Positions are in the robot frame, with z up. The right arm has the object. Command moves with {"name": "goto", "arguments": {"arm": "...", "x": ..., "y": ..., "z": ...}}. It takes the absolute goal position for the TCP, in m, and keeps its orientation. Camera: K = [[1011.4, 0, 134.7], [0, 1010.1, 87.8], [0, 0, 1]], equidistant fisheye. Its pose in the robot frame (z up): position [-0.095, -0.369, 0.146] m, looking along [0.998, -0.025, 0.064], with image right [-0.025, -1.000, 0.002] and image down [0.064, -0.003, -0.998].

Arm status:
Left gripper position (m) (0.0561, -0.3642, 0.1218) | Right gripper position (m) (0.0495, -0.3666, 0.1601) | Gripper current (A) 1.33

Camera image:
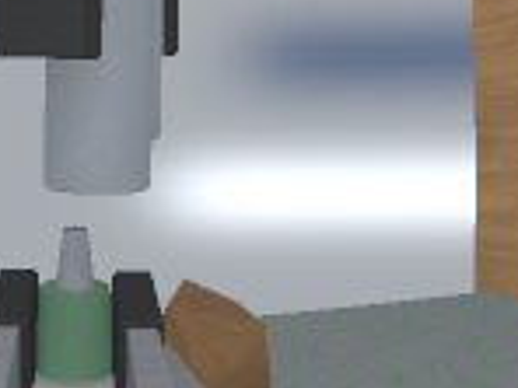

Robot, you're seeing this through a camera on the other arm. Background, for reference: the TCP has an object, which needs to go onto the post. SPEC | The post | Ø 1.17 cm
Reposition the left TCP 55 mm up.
{"name": "goto", "arguments": {"arm": "left", "x": 0.0561, "y": -0.3642, "z": 0.1768}}
